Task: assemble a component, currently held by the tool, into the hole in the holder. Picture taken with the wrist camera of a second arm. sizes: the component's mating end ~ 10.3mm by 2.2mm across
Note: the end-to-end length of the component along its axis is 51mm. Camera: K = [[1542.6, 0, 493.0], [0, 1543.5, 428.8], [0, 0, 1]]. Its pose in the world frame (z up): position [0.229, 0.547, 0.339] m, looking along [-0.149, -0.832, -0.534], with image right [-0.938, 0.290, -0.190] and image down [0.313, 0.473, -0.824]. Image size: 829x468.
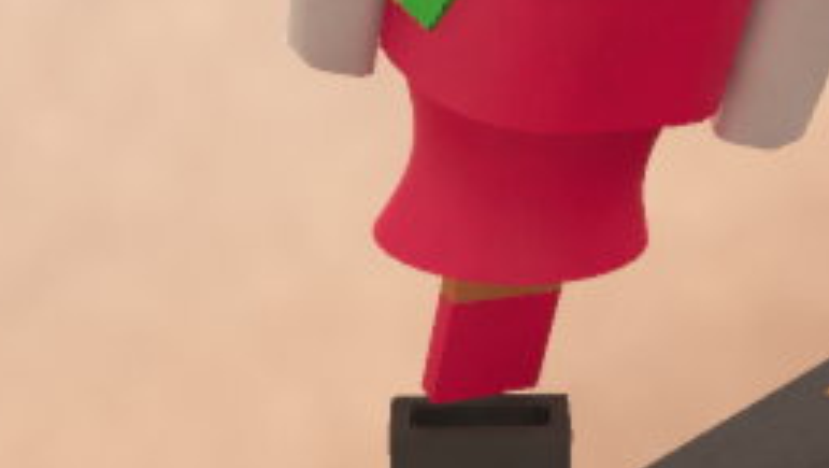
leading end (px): [479, 389]
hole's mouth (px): [479, 414]
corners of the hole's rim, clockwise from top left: [410, 405], [548, 402], [550, 423], [409, 426]
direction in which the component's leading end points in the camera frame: [-0.19, 0.80, 0.57]
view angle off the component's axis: 56°
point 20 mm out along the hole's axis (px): [475, 190]
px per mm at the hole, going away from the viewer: 5.8
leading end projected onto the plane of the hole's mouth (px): [479, 404]
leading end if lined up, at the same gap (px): [479, 399]
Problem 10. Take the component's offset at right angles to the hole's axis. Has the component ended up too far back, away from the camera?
Yes
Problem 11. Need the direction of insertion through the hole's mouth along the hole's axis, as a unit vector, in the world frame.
[0.19, 0.00, -0.98]
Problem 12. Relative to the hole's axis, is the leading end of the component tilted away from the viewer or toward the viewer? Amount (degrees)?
6° away
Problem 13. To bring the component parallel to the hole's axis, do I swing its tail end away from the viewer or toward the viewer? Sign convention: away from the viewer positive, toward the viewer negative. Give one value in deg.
6
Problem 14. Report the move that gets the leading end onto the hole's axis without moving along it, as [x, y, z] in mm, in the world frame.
[0.5, 1.7, 0.1]
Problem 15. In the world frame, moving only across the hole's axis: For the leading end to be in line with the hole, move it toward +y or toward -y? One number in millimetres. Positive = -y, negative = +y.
-2
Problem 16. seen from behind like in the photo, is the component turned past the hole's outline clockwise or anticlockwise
anticlockwise
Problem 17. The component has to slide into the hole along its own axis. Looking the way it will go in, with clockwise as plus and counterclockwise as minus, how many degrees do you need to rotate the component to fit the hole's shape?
+29°
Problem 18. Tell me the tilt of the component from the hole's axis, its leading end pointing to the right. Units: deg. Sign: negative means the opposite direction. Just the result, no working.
-12
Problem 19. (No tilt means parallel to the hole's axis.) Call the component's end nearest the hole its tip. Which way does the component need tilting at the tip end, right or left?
Right
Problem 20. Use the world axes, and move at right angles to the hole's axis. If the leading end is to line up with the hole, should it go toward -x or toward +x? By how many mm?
0 mm
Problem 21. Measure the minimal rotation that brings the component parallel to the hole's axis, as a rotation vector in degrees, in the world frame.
[9, 9, 2]
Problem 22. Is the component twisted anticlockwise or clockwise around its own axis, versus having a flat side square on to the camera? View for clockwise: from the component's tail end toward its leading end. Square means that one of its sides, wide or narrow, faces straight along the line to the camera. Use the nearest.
anticlockwise
